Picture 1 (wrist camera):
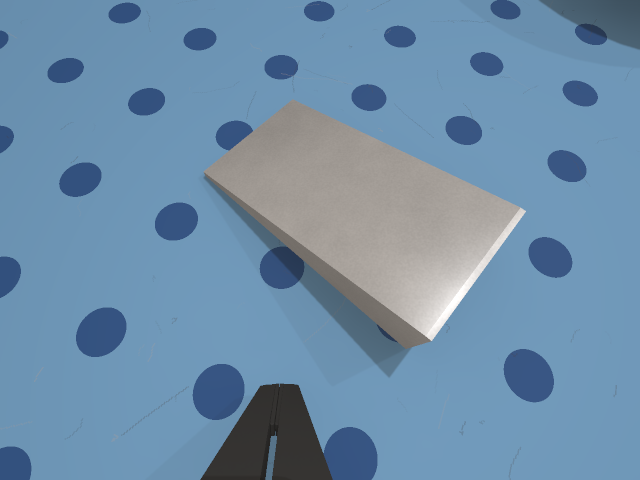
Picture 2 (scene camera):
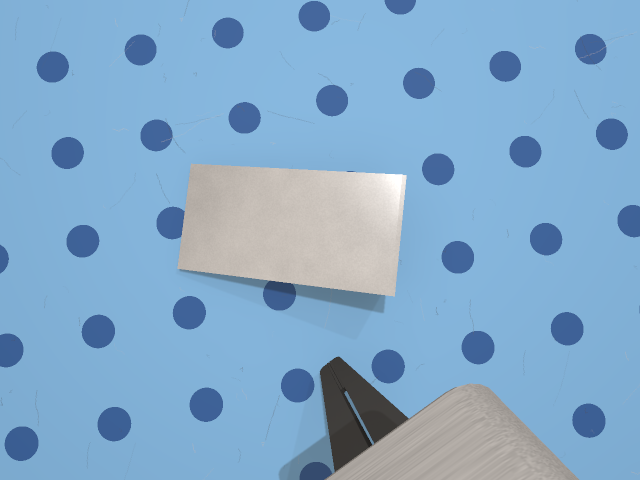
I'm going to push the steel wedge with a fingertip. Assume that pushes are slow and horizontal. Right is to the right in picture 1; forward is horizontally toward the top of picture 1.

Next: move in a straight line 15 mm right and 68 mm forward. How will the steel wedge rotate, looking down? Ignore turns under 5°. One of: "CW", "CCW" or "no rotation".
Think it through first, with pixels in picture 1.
The push goes from [280, 388] to [327, 198].
In picture 1, it goes mostly up.
The center of mass is at [371, 218].
The push's line passes left of the center of mass.
Pushing up, left of the center of mass, turns it clockwise.
Answer: CW
